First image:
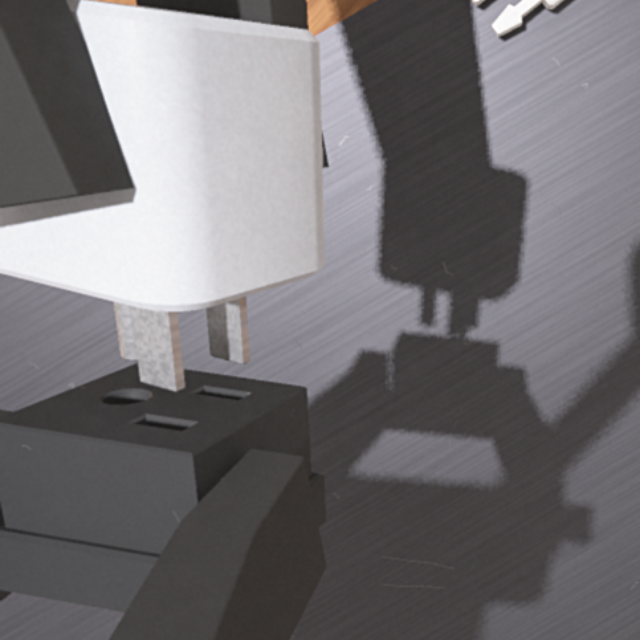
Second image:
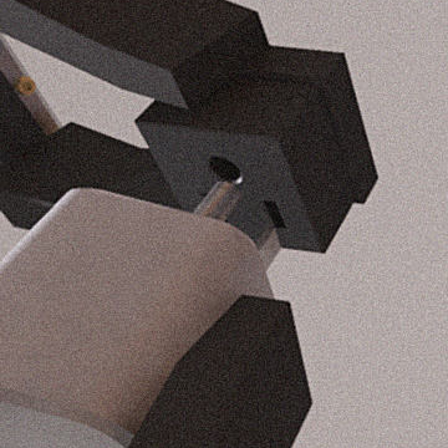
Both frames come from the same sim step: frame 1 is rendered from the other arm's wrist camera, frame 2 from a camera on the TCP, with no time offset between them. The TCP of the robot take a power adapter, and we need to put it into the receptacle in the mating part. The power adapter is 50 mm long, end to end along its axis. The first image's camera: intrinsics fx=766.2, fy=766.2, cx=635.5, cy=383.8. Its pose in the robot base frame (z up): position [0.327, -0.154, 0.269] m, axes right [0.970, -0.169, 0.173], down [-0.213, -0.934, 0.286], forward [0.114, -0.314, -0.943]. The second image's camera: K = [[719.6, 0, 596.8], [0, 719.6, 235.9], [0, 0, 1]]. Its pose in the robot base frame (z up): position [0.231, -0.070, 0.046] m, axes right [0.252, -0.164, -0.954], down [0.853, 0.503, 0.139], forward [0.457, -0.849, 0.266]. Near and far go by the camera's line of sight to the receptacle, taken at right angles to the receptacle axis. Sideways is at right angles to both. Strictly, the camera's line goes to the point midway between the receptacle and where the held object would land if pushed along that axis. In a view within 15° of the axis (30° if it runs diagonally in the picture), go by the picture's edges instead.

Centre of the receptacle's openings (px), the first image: [161, 402]
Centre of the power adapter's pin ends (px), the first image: [170, 365]
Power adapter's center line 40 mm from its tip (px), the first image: [140, 87]
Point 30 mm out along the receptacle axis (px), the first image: [138, 199]
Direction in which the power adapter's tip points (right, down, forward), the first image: [-0.13, 0.92, 0.38]
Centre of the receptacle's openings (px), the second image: [235, 193]
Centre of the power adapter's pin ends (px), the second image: [237, 210]
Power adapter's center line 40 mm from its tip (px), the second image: [100, 397]
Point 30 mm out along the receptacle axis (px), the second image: [143, 315]
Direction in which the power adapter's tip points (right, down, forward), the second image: [0.19, -0.73, 0.65]
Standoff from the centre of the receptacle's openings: 4.8 mm
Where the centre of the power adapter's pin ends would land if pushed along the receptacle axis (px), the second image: [249, 193]
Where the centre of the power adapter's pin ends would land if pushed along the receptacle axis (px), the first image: [174, 394]

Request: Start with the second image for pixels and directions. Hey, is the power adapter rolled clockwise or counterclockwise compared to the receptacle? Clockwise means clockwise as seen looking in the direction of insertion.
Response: Clockwise

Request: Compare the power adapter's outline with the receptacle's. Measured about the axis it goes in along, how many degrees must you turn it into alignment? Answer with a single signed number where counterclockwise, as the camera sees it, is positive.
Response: +8.5 degrees

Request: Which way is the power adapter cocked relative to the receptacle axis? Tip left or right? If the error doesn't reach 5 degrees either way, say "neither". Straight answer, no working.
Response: neither

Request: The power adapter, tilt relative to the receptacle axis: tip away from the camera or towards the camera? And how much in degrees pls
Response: Towards, 3.1 degrees

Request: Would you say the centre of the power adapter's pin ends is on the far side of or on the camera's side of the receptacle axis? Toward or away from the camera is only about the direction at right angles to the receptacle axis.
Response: Camera's side

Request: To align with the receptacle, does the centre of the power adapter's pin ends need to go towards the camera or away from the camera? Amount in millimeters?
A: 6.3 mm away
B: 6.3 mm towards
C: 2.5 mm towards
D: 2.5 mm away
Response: D

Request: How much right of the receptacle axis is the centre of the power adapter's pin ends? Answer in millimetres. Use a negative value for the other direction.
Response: +2.1
